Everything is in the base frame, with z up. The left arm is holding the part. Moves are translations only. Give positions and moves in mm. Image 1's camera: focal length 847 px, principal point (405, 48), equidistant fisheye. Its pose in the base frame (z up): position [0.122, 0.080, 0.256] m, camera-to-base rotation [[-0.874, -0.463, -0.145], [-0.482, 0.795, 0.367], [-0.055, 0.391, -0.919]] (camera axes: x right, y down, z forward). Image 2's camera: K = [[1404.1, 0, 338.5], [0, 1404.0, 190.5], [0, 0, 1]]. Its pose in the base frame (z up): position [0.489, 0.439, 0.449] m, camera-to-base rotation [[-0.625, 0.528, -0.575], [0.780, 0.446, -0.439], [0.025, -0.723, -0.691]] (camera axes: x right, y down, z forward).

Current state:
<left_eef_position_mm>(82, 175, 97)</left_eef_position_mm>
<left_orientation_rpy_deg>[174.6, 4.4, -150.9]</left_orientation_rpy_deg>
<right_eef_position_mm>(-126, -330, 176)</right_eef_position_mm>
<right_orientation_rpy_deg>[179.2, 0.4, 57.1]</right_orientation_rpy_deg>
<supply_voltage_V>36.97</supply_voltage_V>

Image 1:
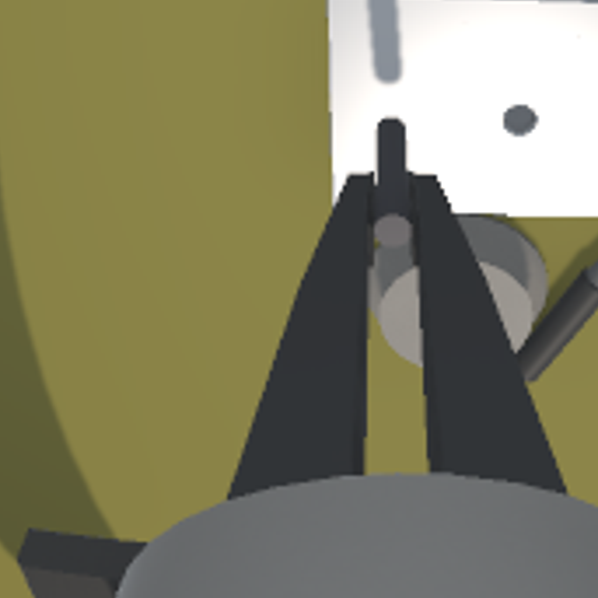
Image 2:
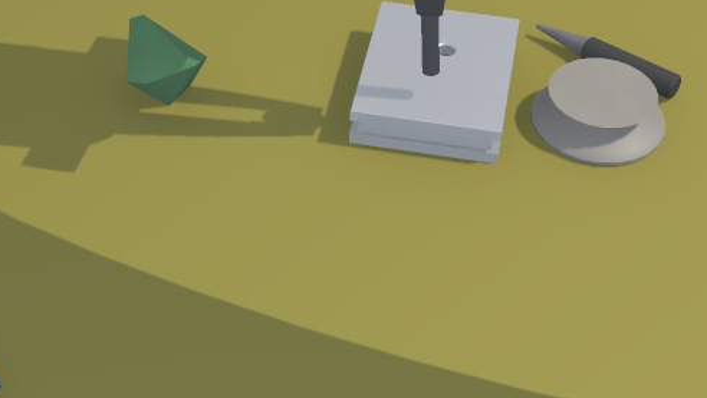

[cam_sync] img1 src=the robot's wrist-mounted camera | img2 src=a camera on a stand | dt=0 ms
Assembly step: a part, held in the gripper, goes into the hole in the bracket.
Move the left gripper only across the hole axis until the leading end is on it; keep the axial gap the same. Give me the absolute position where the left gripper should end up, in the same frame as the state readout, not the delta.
(50, 162, 97)
